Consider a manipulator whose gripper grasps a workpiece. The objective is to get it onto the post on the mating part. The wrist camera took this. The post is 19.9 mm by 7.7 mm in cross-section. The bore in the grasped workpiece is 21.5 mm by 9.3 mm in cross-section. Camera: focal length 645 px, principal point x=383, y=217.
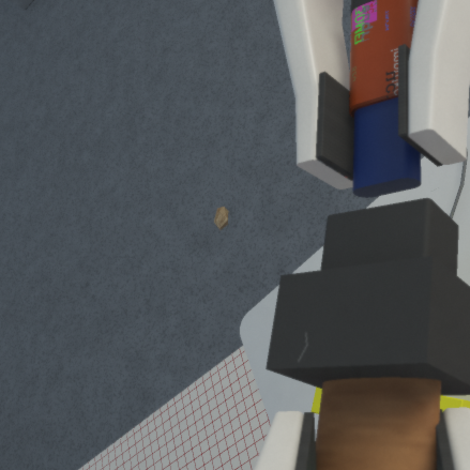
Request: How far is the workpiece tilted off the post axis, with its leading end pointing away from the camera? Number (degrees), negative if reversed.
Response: 5
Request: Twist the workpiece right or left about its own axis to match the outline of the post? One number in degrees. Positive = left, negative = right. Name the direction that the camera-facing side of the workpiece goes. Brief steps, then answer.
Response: Across its leading end, its midline runs from x=344, y=228 to x=446, y=212
Matched to the post, that would run from x=344, y=228 to x=445, y=211
So it's rolled about 1° right
Answer: 1
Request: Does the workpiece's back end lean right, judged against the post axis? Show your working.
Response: Leading end at x=393, y=220
50 mm back along its center line: x=376, y=418
If it were straight, that would be at x=393, y=420
The difference has a component of 16.8 px left
At about 4.3 px/mm, that's 16.8 / 4.3 = 3.9 mm
Its back end leans asin(3.9 / 50) = 4° that way, so its leading end points right
Answer: No
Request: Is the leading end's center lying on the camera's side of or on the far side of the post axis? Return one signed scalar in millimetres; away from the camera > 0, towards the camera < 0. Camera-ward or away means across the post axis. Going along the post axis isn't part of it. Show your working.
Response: Leading end at x=393, y=220, post at x=386, y=188
Gap along the axis ≈ 9.0 mm
Pushed straight on, it lands at x=393, y=188
Its miss has a component of 0.5 px away from the camera
Scale that way ≈ 1.43 px/mm
Offset = 0.5 / 1.43 = 0.3 mm
Answer: 0.3
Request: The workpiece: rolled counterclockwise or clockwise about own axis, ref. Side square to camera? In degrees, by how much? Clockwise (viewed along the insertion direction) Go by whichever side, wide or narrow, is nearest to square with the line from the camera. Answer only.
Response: Counterclockwise, 31°
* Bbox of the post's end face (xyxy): [353, 178, 420, 197]
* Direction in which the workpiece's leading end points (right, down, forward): [0.08, -0.90, 0.42]
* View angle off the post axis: 68°
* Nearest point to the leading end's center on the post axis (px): x=386, y=220
